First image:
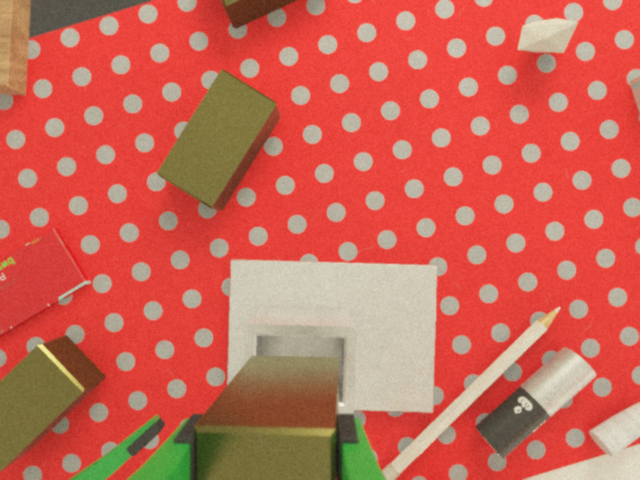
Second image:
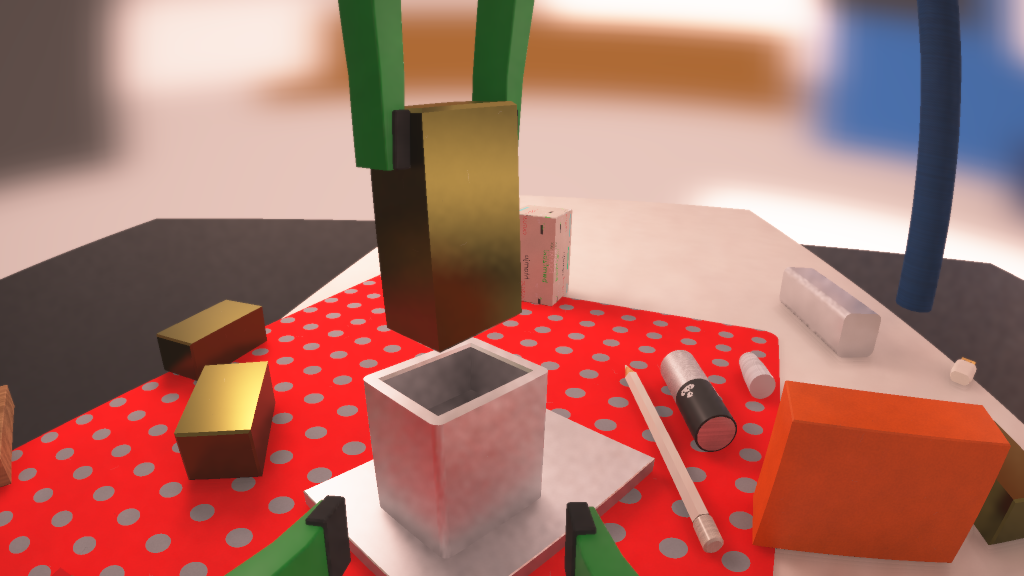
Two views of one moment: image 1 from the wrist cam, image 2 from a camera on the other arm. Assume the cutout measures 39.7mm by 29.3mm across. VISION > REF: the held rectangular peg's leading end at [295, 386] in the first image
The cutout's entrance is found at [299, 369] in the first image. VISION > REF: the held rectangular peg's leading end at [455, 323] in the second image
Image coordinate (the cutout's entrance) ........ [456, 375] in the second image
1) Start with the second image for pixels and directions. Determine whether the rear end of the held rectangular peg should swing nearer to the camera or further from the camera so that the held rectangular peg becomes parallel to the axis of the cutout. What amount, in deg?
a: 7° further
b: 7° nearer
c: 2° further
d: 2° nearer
c

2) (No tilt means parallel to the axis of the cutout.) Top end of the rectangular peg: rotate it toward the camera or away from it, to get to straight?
Away
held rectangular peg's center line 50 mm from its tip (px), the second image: [445, 164]
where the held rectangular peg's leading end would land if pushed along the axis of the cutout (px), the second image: [456, 376]

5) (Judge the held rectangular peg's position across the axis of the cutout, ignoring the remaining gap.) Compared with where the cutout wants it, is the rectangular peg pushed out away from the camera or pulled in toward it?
Pulled in

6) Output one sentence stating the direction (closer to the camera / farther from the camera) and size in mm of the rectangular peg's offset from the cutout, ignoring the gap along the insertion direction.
The rectangular peg is 1.1 mm closer to the camera.
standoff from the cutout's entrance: 19.0 mm
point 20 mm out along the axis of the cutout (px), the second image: [455, 319]

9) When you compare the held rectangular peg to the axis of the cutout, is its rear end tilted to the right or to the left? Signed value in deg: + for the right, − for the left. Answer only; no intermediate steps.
-3

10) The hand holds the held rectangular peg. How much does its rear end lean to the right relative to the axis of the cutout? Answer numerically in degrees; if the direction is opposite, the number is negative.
-3

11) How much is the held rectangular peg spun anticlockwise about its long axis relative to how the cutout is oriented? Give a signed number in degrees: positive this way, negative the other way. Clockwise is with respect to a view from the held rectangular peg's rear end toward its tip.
+2

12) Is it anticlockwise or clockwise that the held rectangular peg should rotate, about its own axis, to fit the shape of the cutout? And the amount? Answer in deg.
clockwise, 2°
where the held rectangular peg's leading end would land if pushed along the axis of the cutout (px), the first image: [297, 371]
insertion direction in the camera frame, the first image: [0.00, 0.00, 1.00]
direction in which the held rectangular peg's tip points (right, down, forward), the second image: [0.03, 0.93, 0.36]
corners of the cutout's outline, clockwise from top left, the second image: [382, 378], [470, 344], [529, 370], [438, 413]
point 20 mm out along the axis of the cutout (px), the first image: [297, 385]

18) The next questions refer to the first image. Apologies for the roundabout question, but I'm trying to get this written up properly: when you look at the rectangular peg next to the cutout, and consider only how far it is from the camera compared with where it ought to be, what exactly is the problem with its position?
It's too far from the camera
